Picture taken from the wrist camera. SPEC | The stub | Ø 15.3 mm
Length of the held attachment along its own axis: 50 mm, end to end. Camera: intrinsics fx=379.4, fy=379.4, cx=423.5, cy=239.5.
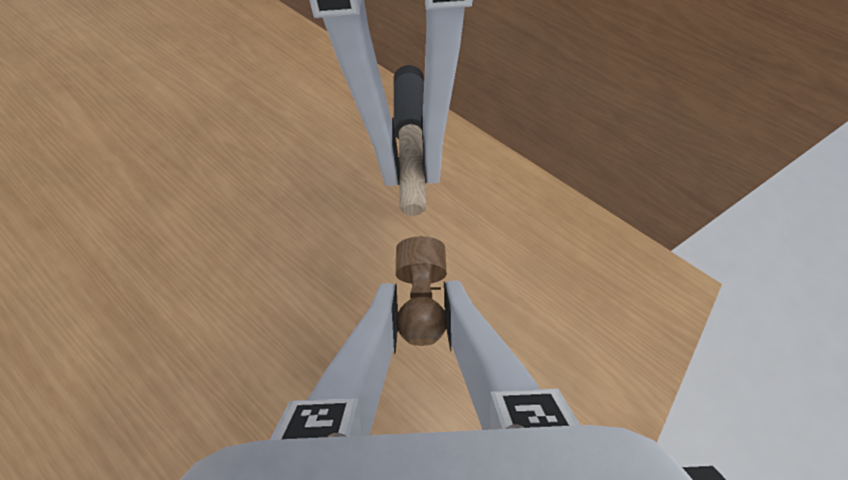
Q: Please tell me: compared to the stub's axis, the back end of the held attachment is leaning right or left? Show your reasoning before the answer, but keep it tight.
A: Leading end at (420, 248)
30 mm back along its center line: (421, 301)
If it were straight, that would be at (423, 300)
The difference has a component of 1.6 px left
At about 2.03 px/mm, that's 1.6 / 2.03 = 0.8 mm
Its back end leans asin(0.8 / 30) = 2° that way, so its leading end points right
=> left

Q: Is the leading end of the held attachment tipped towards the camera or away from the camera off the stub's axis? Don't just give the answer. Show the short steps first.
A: If it were straight, the held attachment would be seen about 59° from end-on
It's seen about 62° from end-on
Its back end leans 62 - 59 = 3° away from the camera, so its leading end points towards the camera
=> towards
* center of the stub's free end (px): (413, 210)
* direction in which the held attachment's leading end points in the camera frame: [-0.02, -0.87, 0.49]
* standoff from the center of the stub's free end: 24.9 mm
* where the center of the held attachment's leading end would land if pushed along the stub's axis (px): (419, 210)
